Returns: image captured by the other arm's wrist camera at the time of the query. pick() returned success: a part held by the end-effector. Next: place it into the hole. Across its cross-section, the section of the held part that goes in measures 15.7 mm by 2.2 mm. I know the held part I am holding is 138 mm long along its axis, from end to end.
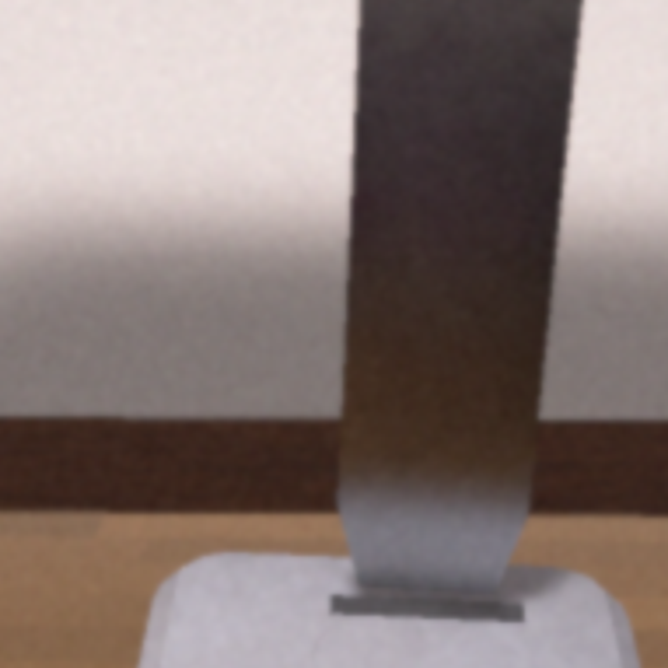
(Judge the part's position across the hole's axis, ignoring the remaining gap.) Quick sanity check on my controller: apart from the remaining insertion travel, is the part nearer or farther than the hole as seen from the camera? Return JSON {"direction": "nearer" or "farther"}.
{"direction": "farther"}

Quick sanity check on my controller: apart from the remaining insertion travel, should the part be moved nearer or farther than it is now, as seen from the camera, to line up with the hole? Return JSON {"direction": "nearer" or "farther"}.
{"direction": "nearer"}
